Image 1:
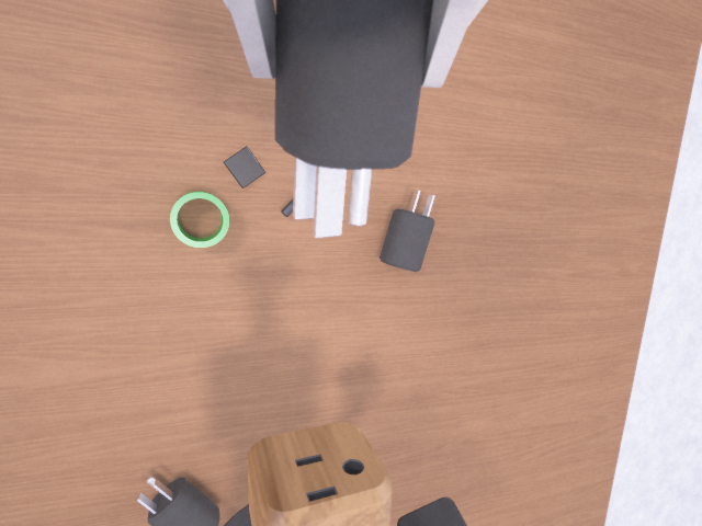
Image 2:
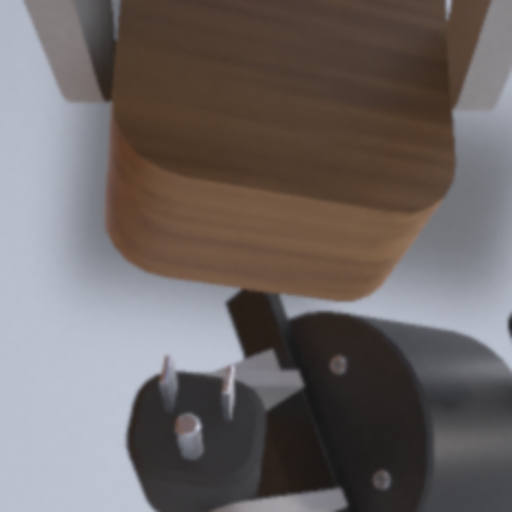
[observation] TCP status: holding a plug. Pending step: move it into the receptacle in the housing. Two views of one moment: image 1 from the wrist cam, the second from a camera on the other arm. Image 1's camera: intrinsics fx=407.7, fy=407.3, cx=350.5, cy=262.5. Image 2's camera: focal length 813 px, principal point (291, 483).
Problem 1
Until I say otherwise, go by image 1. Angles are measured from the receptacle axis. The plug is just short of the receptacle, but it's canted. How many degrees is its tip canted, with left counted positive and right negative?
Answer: +3°

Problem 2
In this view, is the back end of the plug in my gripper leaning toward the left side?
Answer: No

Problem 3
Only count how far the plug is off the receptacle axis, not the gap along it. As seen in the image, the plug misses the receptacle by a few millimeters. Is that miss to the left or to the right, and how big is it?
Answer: To the left, 1.2 mm

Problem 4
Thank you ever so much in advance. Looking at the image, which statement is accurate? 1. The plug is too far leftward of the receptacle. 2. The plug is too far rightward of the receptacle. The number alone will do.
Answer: 1

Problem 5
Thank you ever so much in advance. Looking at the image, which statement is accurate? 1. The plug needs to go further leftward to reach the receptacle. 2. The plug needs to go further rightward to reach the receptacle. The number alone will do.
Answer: 2

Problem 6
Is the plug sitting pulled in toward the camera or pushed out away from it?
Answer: Pushed out away from the camera, 3.0 mm.

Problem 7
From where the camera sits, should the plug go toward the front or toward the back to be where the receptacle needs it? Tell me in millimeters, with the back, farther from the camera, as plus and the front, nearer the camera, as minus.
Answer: -3.0 mm

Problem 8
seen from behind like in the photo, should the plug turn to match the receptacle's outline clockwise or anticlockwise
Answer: clockwise

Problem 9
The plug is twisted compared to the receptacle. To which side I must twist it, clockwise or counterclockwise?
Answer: Clockwise

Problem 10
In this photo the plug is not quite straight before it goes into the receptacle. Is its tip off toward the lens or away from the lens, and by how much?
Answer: Away from the lens, 10°
